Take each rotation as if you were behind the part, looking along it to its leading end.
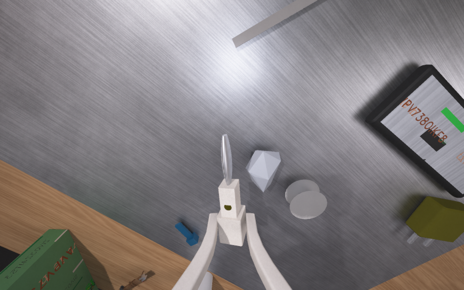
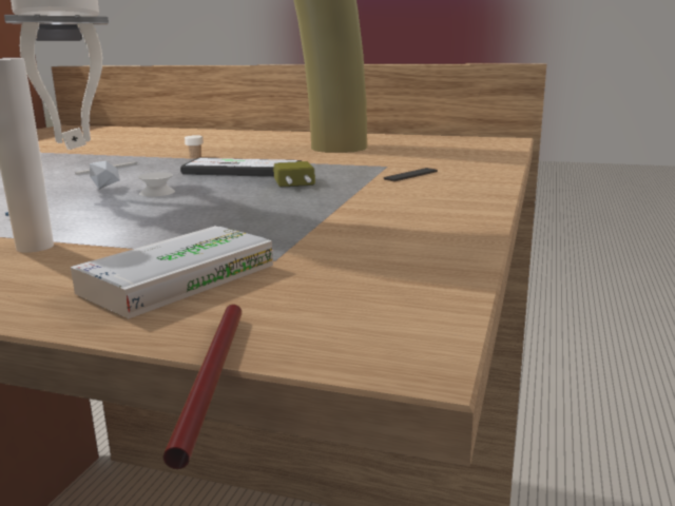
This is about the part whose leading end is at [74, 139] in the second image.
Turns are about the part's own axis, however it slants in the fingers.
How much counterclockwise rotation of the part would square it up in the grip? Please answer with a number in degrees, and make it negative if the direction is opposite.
+15

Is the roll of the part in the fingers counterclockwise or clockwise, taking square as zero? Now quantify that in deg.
Clockwise, 15°
